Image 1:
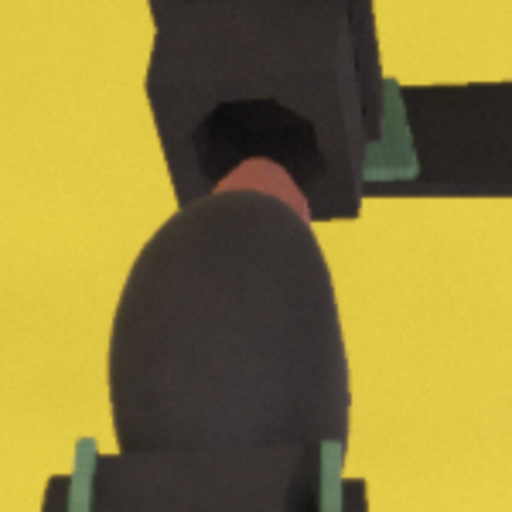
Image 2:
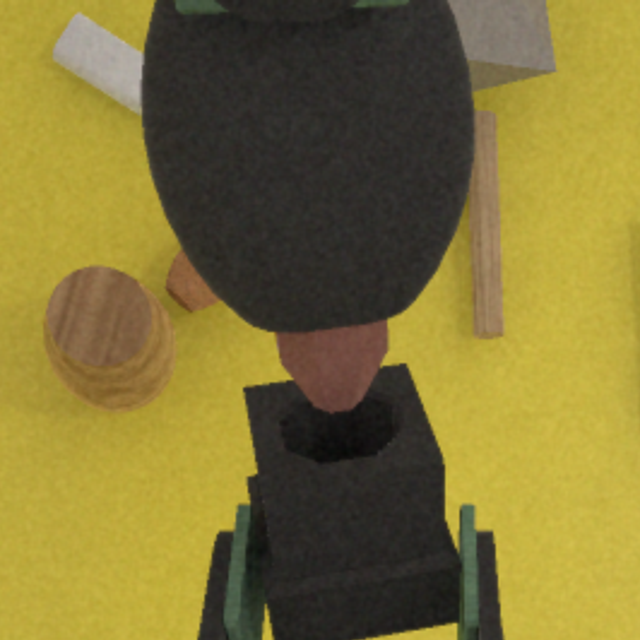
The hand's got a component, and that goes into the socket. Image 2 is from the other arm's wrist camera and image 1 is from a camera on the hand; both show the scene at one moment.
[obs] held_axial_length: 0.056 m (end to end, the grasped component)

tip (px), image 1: (260, 178)
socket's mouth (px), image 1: (255, 155)
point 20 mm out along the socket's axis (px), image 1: (237, 296)
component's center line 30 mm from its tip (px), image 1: (231, 404)
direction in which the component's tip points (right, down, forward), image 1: [0.09, -0.82, 0.57]
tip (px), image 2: (336, 397)
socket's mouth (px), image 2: (338, 421)
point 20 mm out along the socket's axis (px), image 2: (321, 249)
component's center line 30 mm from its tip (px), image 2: (309, 105)
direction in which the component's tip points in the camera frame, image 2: [0.03, 0.73, 0.69]
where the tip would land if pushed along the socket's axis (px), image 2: (339, 426)
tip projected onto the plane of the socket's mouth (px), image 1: (263, 154)

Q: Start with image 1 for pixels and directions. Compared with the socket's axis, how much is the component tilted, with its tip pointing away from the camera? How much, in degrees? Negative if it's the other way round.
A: 0

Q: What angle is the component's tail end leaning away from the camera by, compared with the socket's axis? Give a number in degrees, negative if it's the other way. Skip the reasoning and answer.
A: 0
